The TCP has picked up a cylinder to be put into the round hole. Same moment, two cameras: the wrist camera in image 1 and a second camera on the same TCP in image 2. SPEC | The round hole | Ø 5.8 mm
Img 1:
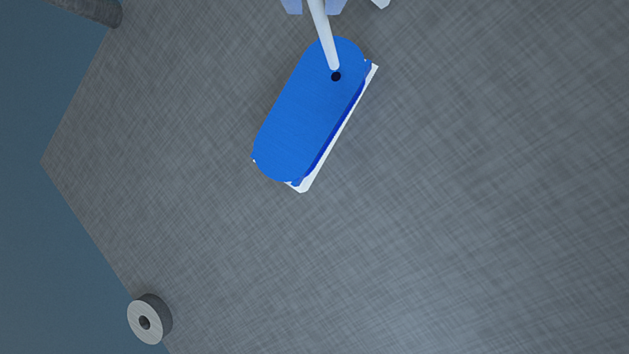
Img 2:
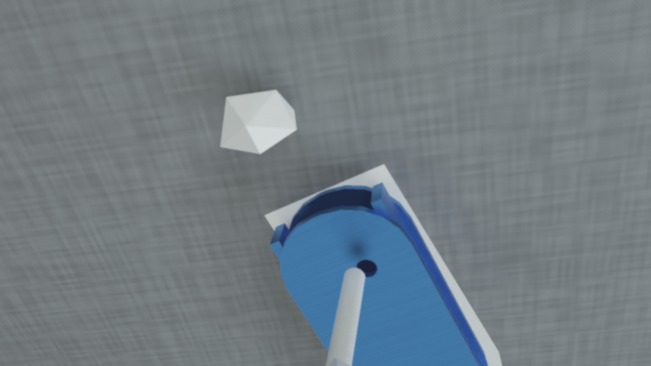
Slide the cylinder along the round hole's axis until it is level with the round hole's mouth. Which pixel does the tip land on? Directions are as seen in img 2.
(356,263)

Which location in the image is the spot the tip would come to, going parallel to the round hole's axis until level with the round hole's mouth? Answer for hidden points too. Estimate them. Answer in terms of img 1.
(335,70)

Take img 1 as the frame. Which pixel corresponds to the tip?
(334,65)

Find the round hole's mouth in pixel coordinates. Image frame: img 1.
(335,76)

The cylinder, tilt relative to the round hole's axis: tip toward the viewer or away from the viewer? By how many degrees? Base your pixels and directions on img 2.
1° away

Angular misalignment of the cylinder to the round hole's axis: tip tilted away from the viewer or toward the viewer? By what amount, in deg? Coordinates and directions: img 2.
1° away

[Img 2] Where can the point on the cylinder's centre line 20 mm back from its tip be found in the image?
(346,321)

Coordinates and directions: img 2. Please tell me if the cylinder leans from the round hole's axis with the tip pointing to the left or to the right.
right

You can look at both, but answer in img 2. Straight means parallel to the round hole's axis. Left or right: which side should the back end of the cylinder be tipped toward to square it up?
Right

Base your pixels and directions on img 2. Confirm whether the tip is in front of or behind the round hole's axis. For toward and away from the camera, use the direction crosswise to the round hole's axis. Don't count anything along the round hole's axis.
in front

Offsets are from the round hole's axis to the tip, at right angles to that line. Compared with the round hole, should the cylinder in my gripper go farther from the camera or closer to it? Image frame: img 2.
It should go farther from the camera.

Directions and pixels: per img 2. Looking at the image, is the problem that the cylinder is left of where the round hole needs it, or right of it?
It's left of it.

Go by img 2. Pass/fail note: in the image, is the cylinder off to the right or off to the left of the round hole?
Off to the left

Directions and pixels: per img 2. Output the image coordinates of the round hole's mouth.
(366,268)

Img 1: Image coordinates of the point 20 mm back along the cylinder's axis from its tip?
(328,45)

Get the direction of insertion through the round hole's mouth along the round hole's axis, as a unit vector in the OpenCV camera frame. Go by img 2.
[0.11, -0.45, 0.88]

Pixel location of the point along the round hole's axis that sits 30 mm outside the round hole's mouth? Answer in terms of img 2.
(359,341)

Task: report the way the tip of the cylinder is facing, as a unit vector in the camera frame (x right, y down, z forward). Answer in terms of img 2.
[0.14, -0.43, 0.89]

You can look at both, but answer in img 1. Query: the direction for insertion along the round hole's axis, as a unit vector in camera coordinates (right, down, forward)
[0.23, 0.00, 0.97]

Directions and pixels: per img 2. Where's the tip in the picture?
(354,275)

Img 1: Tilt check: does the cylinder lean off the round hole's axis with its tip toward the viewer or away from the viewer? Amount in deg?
2° toward

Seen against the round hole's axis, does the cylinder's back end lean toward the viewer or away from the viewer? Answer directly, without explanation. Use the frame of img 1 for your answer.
away
